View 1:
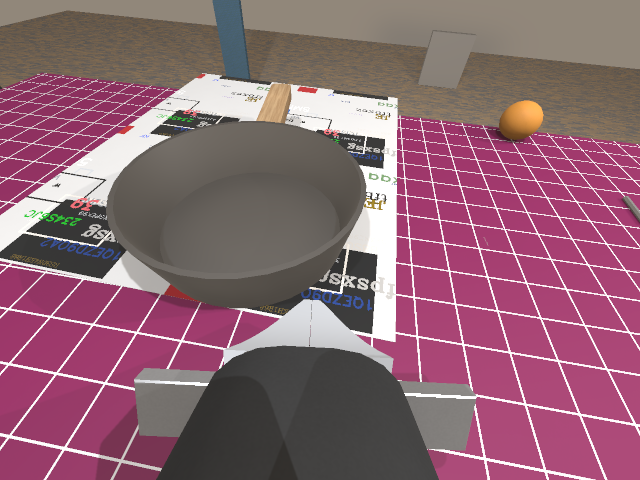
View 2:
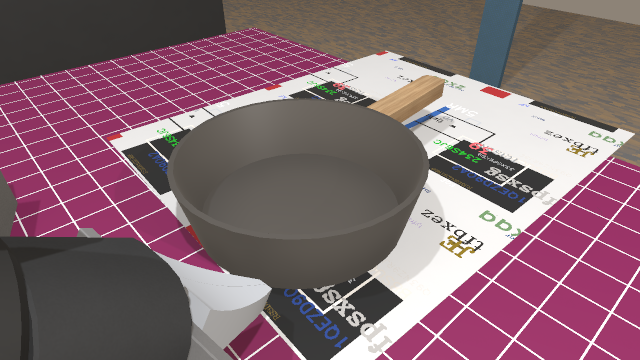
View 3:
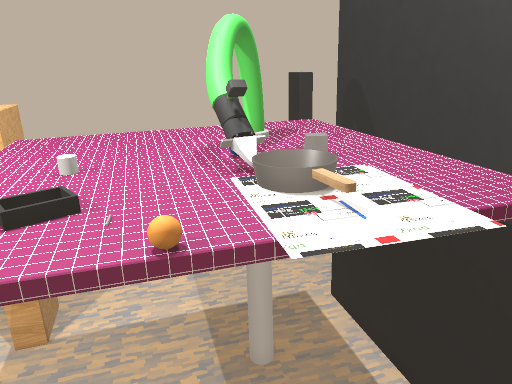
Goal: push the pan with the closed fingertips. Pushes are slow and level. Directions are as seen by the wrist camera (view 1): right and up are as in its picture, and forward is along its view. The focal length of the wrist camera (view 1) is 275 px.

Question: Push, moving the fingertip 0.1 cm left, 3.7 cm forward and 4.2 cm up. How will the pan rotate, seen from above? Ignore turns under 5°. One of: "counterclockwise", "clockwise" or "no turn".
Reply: counterclockwise
